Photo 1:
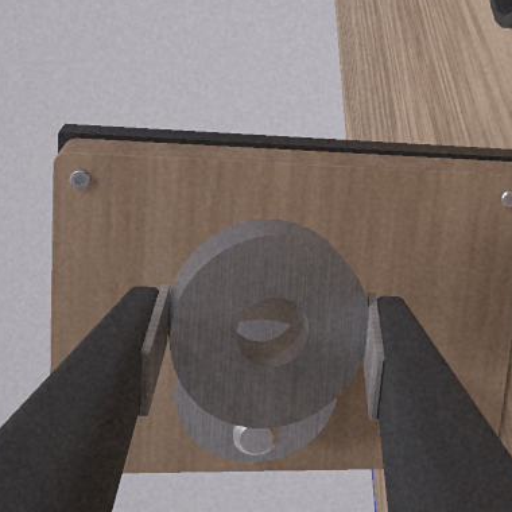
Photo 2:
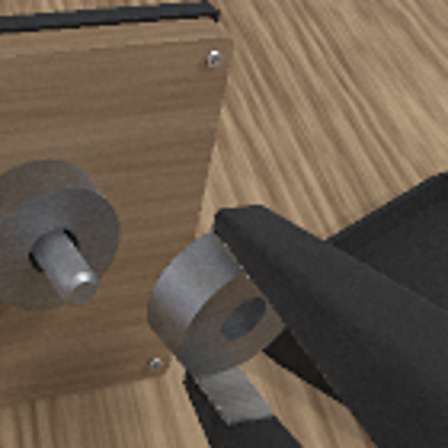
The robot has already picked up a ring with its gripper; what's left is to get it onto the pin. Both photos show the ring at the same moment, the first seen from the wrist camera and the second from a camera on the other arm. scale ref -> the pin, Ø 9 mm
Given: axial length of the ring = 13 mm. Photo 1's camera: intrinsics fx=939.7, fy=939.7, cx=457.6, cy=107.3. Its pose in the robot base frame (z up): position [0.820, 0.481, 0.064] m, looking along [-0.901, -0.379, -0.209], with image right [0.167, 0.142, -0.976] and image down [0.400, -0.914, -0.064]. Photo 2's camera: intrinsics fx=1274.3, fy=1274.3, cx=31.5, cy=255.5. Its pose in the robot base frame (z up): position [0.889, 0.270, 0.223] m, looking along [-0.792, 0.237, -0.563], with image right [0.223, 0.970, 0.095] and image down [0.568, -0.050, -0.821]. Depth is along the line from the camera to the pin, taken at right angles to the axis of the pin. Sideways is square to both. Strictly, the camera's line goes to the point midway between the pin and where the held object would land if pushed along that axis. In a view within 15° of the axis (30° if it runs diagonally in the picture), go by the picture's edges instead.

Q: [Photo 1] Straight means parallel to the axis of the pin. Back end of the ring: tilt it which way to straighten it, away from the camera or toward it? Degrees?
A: Away from the camera, 9°
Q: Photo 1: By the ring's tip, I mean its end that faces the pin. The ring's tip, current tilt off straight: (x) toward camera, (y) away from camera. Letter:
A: y
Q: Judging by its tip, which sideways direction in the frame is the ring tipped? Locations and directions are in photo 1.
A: Left
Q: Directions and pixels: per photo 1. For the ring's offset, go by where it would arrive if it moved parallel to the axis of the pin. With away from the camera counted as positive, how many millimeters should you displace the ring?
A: 29.4 mm
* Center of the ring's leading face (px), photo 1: [263, 308]
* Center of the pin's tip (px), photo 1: [256, 439]
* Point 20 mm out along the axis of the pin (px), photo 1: [254, 506]
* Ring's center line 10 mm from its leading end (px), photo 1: [270, 326]
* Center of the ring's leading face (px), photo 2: [208, 280]
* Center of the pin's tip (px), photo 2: [83, 293]
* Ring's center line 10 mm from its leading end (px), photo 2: [234, 309]
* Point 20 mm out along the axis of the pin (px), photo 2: [121, 348]
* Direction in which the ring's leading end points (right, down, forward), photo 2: [-0.50, -0.62, 0.60]
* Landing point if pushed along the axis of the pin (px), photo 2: [200, 272]
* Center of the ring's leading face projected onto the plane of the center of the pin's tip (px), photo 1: [263, 300]
